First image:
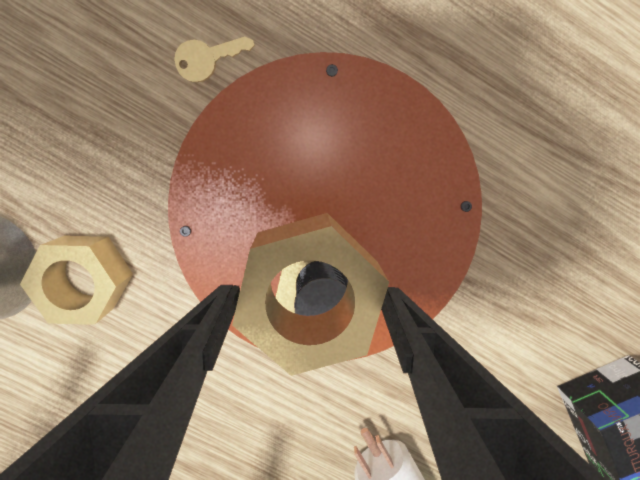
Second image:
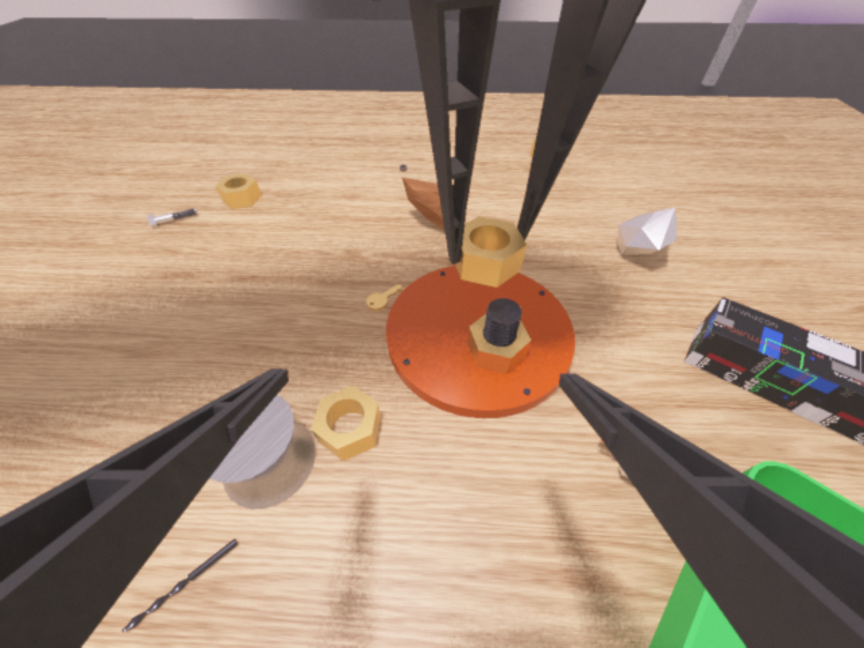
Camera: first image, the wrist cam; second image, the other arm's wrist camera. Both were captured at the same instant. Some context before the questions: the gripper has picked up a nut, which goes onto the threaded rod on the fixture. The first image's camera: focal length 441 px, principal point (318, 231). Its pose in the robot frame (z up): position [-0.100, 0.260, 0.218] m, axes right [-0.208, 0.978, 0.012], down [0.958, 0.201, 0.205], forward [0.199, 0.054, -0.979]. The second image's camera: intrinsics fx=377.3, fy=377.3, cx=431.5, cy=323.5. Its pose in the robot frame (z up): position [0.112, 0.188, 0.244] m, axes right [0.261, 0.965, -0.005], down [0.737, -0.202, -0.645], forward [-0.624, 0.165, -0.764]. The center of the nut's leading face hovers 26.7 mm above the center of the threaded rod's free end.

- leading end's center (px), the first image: (309, 279)
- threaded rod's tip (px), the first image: (324, 307)
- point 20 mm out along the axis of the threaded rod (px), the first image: (326, 329)
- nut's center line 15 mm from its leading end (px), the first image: (310, 296)
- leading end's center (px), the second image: (485, 263)
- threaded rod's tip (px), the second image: (504, 309)
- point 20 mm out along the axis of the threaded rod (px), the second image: (509, 288)
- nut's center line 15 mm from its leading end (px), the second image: (488, 244)
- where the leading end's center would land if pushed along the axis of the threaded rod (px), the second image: (481, 293)
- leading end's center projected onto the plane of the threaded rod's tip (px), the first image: (309, 257)

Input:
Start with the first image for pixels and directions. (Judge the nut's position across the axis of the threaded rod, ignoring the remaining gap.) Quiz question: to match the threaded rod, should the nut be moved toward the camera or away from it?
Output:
Away from it

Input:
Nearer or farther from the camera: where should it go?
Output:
farther

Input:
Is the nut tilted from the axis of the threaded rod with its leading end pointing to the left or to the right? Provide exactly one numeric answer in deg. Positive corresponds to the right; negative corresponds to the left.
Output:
-1

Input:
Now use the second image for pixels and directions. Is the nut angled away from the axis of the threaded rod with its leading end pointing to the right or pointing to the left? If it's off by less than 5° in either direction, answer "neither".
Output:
neither

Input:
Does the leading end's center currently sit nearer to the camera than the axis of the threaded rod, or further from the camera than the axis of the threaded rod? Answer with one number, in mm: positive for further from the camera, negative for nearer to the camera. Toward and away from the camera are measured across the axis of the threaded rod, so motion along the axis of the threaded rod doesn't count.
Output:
12
